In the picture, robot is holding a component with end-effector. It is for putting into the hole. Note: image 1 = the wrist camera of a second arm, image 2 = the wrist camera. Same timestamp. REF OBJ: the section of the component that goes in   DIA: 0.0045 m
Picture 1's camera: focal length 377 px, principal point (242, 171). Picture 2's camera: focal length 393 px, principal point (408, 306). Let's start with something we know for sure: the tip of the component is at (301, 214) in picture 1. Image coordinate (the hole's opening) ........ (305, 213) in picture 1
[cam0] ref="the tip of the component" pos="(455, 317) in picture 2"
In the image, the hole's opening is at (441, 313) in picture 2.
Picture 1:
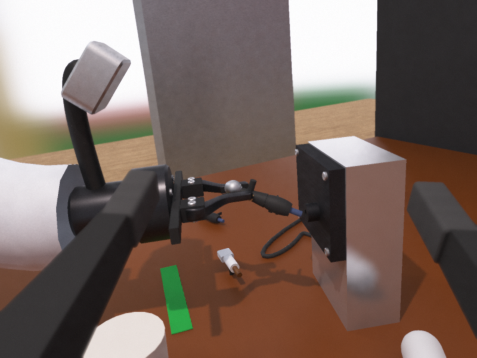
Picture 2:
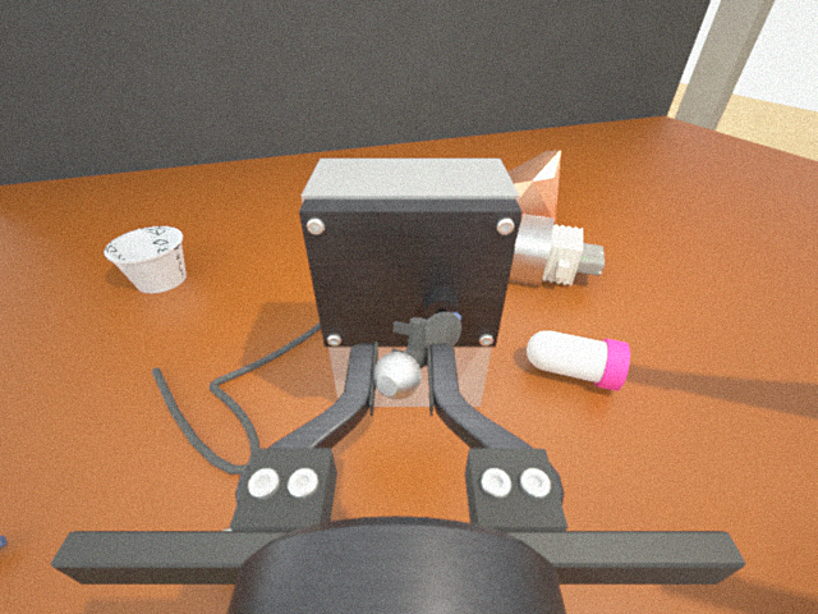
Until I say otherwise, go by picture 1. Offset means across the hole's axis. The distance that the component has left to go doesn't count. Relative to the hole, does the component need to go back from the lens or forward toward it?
Back from the lens, 5.3 mm.
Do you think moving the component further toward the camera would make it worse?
Yes
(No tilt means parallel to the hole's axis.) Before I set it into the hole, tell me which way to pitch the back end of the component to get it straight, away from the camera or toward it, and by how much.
Toward the camera by 14°
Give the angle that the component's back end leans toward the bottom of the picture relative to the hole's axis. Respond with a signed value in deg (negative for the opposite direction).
-29
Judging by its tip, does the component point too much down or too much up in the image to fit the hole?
down
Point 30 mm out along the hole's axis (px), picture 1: (266, 218)
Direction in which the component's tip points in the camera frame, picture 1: [0.92, 0.34, -0.18]
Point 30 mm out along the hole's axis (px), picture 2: (447, 369)
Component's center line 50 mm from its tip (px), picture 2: (404, 368)
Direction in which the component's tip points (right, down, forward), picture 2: [0.39, -0.26, 0.88]
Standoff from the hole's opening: 0.0045 m
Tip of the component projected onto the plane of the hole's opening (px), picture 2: (454, 310)
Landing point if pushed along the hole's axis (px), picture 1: (307, 213)
